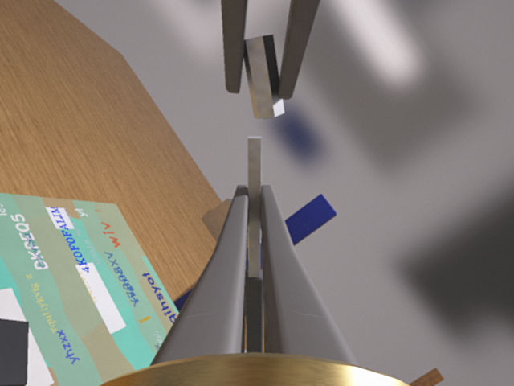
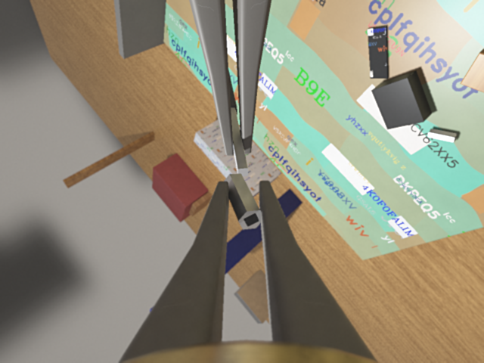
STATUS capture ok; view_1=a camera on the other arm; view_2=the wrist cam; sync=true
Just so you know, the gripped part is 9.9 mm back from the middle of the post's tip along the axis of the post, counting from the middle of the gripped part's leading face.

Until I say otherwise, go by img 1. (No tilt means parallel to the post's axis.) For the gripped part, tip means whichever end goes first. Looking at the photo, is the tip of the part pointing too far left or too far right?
It's pointing too far right.
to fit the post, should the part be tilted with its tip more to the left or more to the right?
left
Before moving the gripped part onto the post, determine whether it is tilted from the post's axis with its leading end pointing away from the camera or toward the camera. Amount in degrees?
6 degrees away
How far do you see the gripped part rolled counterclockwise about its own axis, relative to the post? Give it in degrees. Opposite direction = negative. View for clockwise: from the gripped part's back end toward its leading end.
18
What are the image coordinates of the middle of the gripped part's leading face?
(269, 115)
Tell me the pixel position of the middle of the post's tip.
(254, 137)
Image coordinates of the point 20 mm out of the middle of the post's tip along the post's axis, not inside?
(254, 92)
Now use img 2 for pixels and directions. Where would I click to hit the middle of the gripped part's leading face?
(233, 182)
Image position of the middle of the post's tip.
(243, 172)
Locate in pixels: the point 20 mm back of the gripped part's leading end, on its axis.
(244, 204)
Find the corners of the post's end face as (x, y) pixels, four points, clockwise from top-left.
(237, 169), (248, 168), (248, 175), (237, 176)
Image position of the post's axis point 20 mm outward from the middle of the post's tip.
(247, 196)
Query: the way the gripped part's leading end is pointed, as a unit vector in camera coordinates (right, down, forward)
[-0.29, -0.57, 0.77]
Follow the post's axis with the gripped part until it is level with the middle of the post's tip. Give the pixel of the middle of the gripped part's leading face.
(232, 170)
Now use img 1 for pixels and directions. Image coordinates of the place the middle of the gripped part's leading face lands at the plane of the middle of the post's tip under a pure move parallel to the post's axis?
(268, 137)
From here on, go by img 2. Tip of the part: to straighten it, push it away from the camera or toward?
Toward
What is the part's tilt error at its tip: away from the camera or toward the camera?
The tip is off by 4° away from the camera.
